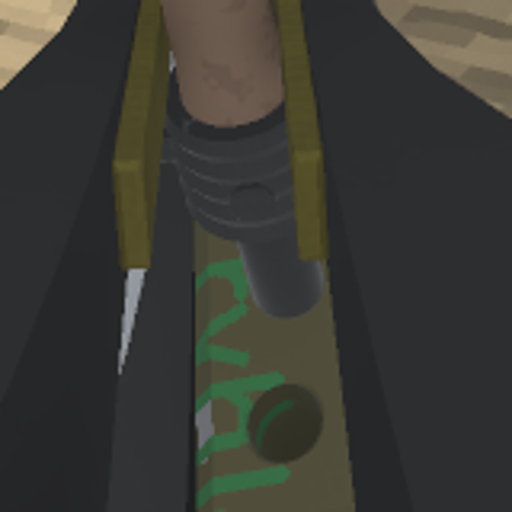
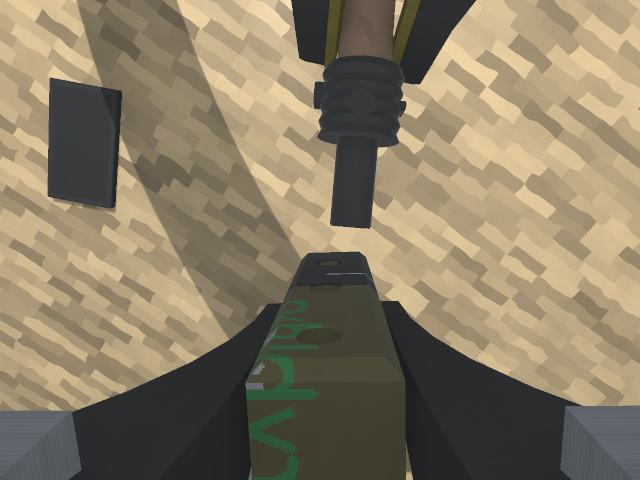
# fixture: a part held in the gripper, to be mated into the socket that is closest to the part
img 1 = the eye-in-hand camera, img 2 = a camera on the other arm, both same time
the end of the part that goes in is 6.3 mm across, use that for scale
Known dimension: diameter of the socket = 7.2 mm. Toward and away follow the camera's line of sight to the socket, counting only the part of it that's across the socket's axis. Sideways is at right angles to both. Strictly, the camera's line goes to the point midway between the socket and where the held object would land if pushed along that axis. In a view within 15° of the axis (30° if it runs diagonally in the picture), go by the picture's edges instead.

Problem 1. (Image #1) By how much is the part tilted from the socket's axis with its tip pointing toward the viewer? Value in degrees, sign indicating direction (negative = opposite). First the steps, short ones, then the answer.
If it were straight, the part would be seen about 35° from end-on
It's seen about 39° from end-on
Its rear end leans 39 - 35 = 4° away from the viewer, so its tip points toward the viewer
Final answer: 4
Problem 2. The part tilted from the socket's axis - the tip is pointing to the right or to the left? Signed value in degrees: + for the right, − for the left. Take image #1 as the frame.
-8
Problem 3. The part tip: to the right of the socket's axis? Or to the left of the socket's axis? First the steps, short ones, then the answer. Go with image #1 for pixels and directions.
Tip at (288, 288), socket at (283, 420)
Gap along the axis ≈ 16.2 mm
Pushed straight in, it lands at (336, 383)
Its miss has a component of 64.5 px to the right
Scale that way ≈ 11.04 px/mm
Offset = 64.5 / 11.04 = 5.8 mm
Final answer: Right
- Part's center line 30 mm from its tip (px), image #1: (219, 22)
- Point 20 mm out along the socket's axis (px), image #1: (216, 302)
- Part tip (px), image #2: (350, 227)
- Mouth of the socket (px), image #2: (318, 334)
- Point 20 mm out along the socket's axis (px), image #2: (313, 204)
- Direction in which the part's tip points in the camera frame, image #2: [-0.08, 1.00, 0.05]
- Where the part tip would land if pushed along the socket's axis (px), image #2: (352, 327)
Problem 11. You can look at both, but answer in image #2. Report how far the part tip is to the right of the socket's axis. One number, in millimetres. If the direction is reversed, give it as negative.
5.3
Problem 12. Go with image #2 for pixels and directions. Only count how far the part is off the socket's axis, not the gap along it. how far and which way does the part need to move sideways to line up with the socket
5.3 mm left
